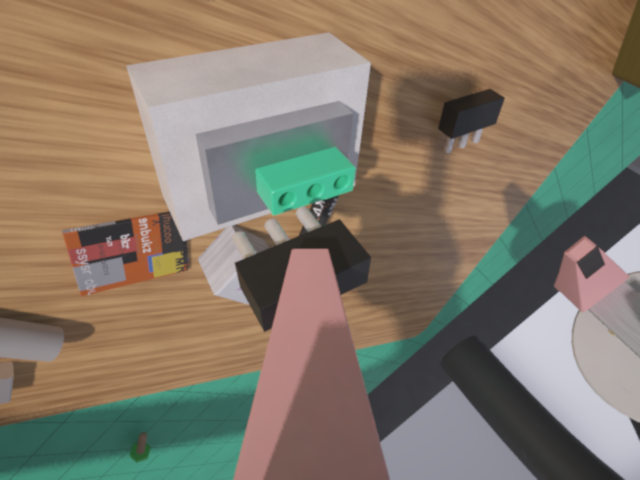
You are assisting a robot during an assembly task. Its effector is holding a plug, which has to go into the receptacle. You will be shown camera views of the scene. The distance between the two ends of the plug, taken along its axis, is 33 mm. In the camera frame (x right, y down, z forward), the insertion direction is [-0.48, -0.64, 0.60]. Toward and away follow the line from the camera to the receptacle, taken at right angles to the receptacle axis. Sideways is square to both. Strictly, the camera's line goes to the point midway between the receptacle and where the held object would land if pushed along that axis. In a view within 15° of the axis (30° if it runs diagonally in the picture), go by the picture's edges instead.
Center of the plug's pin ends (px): (270, 223)
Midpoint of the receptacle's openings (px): (315, 191)
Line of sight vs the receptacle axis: 48.0°
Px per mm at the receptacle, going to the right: 2.6
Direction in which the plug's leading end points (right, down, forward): [-0.49, -0.66, 0.56]
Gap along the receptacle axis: 12 mm
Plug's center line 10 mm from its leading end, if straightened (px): (283, 242)
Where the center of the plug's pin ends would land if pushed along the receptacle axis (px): (256, 202)
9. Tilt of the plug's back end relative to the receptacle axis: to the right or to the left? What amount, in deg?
0.1° right
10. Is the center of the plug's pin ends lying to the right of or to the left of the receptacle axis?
Left
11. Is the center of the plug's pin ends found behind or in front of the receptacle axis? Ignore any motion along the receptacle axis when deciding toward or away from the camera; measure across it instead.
In front
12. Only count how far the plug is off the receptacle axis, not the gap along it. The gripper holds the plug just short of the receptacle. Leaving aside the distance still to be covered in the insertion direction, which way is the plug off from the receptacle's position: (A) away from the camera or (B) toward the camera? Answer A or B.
B
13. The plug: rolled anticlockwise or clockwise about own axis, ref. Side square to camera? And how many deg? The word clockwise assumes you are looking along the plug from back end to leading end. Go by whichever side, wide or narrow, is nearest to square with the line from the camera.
18.2° clockwise
